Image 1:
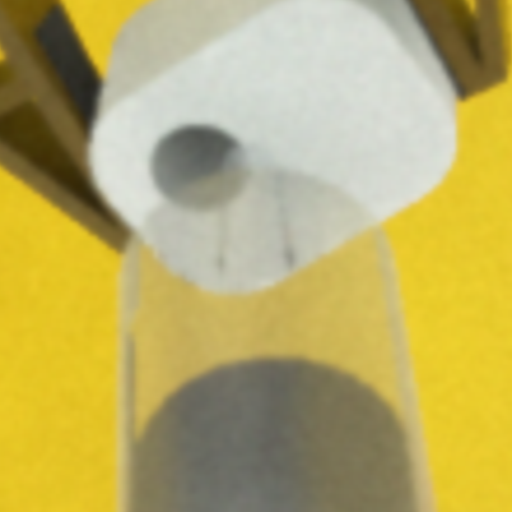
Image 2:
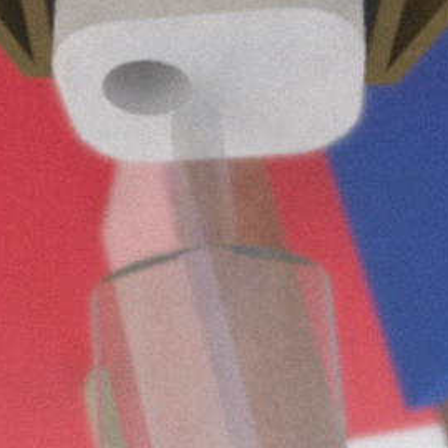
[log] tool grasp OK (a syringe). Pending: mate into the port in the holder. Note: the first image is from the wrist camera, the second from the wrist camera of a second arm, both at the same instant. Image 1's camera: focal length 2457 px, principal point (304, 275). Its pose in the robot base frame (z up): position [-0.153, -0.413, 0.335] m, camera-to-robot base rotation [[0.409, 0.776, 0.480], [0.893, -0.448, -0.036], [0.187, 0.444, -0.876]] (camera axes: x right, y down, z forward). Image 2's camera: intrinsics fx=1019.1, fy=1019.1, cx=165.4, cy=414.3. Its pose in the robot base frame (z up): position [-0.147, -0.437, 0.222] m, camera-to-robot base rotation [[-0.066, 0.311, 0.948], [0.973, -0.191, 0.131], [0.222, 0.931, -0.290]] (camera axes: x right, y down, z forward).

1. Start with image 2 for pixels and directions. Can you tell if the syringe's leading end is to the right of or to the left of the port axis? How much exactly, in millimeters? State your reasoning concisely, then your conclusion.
Tip at (196, 117), port at (147, 88)
Gap along the axis ≈ 2.3 mm
Pushed straight in, it lands at (196, 93)
Its miss has a component of 48.9 px right
Scale that way ≈ 12.13 px/mm
Offset = 48.9 / 12.13 = 4.0 mm
Answer: 4.0 mm right

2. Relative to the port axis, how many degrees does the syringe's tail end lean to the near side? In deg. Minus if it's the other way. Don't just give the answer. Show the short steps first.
If it were straight, the syringe would be seen about 55° from end-on
It's seen about 58° from end-on
Its tail end leans 58 - 55 = 3° to the far side, so its tip points to the near side
Answer: -3

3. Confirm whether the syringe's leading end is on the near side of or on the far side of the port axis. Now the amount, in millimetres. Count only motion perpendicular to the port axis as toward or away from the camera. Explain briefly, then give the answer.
Image 2: tip at (196, 117), port at (147, 88)
Image 1: tip at (249, 167), port at (199, 168)
Let g be the gap along the axis, d the offset away from image 2's camera, and s the offset to the right in image 2
s ≈ 4.0 mm
In image 2 it looks 2.1 mm out along the axis: 0.81 g + 0.59 d - 0.02 s = 2.1
In image 1 it looks 3.5 mm across the axis (right is positive): 0.58 d + 0.81 s = 3.5
Solving: g = 2.4 mm, d = 0.4 mm
Answer: 0.4 mm to the far side

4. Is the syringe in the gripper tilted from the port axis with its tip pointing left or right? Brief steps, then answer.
Tip at (196, 117)
20 mm back along its center line: (213, 348)
If it were straight, that would be at (193, 344)
The difference has a component of 20.5 px right
At about 13.12 px/mm, that's 20.5 / 13.12 = 1.6 mm
Its tail end leans asin(1.6 / 20) = 5° that way, so its tip points left
Answer: Left
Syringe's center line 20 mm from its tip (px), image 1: (260, 321)
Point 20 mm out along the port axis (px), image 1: (178, 318)
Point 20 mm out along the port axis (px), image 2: (141, 312)
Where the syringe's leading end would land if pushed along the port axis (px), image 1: (250, 151)
